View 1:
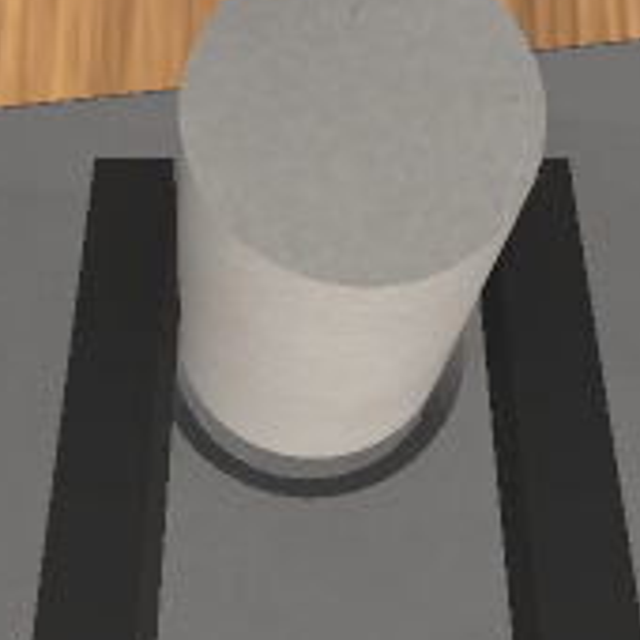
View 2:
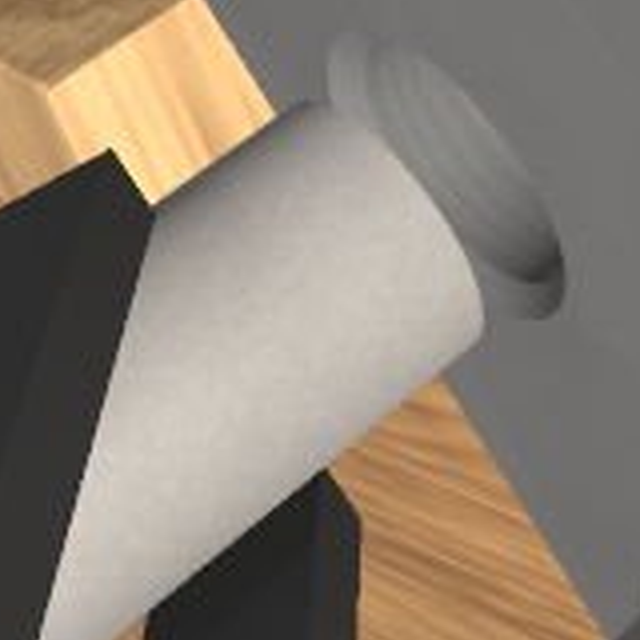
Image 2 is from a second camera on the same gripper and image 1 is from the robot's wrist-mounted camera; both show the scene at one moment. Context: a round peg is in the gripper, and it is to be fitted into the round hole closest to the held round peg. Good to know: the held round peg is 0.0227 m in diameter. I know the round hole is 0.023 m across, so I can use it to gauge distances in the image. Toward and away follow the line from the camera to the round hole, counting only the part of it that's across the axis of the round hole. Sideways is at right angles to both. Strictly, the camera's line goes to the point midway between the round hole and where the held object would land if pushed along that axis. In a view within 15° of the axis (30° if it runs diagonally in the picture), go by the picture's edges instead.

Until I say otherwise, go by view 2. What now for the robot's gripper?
It's lined up and straight, so slide it straight in.
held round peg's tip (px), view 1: (312, 322)
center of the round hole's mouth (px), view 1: (308, 340)
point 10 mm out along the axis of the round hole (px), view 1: (315, 310)
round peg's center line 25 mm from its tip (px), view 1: (333, 235)
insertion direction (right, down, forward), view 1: [-0.06, 0.35, 0.94]
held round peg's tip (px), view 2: (380, 225)
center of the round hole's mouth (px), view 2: (441, 177)
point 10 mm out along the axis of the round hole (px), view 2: (344, 252)
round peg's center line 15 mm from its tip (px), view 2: (226, 343)
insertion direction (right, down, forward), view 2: [0.74, -0.52, 0.43]
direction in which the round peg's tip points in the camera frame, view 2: [0.74, -0.52, 0.43]
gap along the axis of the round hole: 0.64 cm
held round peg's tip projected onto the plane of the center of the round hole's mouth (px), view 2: (442, 177)
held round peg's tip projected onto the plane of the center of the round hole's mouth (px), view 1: (308, 341)
